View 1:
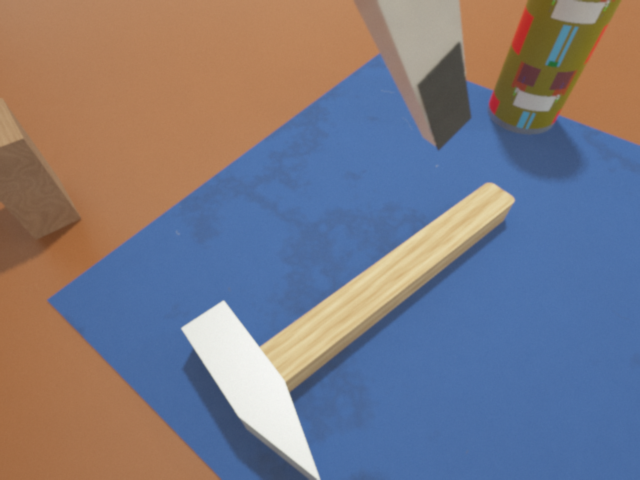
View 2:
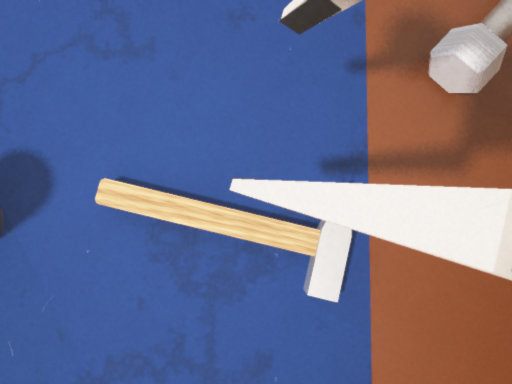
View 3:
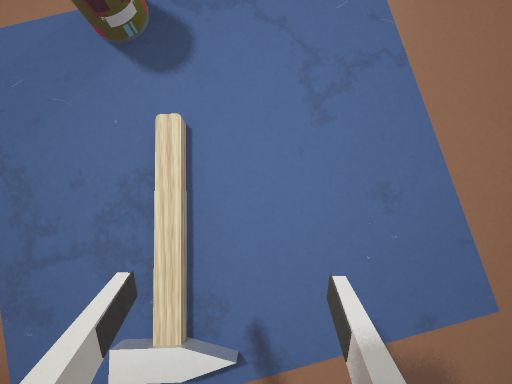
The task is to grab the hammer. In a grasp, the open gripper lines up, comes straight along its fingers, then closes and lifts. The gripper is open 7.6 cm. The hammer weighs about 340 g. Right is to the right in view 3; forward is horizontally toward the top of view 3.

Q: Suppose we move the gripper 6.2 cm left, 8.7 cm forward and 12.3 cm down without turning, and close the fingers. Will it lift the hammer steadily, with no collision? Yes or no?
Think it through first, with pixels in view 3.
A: Open fingertips: [124, 153] and [216, 155]
Their height above the table: 1.1 cm
Way in: clear.
The fingers overlap it by 1.1 cm from their tips.
Width at the pads: 2.1 cm
Once gripped, the pads press on it head-on.
Weight: about 340 g
Center of mass: [165, 342]
That's more twist than the pads can resist.
Answer: No

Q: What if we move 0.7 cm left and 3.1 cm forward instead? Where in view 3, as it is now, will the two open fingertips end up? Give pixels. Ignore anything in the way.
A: [121, 206] and [307, 208]

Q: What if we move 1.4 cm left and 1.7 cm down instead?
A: [118, 277] and [288, 280]
